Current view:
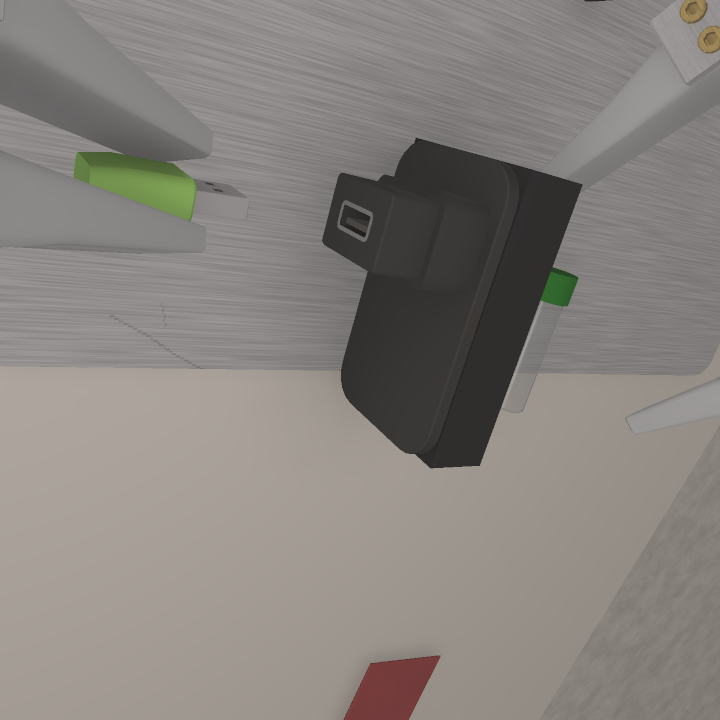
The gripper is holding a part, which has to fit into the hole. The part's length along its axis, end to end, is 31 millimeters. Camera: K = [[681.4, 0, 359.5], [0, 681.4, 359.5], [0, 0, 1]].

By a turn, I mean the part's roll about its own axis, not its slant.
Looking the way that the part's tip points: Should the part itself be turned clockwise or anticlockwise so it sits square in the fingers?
Anticlockwise
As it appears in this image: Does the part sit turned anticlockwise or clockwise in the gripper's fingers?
Clockwise
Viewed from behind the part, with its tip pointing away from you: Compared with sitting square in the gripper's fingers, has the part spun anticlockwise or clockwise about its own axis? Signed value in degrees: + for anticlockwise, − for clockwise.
-25
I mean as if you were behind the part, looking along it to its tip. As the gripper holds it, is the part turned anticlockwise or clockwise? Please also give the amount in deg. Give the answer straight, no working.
Clockwise, 25°
